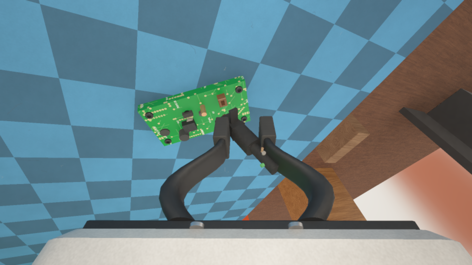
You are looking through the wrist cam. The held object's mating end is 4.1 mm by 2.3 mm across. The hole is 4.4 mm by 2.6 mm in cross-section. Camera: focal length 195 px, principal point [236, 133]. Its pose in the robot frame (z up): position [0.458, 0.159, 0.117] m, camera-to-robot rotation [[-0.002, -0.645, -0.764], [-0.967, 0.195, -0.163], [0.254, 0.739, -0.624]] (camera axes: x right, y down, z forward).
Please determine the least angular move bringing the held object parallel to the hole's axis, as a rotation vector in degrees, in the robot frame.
[-20, -3, 0]

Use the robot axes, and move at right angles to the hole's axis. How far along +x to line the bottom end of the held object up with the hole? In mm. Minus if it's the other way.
4.2

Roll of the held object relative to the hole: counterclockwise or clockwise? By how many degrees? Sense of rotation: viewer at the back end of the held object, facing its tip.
Can't tell exactly from this view: probably between 44° clockwise and 10° counterclockwise. A closer look or another angle would help.

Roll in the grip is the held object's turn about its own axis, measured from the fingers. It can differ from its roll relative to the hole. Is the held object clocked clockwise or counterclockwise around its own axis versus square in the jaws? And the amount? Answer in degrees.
Can't tell exactly from this view: somewhere between 46° clockwise and 8° counterclockwise. I'd look again from closer, or from another side.

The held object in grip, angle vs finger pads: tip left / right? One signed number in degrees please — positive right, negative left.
-35

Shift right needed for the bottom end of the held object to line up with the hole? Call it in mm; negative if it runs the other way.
2.3

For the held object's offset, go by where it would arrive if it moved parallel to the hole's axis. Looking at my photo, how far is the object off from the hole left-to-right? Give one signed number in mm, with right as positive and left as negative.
-2.3 mm

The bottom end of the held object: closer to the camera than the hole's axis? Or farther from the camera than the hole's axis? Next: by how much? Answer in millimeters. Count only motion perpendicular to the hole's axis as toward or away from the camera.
Farther, 3.9 mm

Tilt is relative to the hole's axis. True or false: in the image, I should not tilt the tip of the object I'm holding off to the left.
True

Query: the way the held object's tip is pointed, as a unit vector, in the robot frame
[-0.05, 0.34, -0.94]

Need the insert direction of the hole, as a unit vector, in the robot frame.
[0.00, 0.00, -1.00]

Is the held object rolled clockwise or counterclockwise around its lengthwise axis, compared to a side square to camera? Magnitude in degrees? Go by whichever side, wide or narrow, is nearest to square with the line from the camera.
Hard to tell from this view: probably between 54° clockwise and 0°. A closer look or another angle would help.
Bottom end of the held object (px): [223, 116]
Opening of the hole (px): [222, 103]
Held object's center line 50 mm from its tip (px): [271, 166]
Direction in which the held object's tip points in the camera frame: [-0.57, -0.60, 0.57]
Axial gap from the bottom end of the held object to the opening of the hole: 9.3 mm
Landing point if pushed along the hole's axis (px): [221, 107]
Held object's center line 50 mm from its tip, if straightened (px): [243, 180]
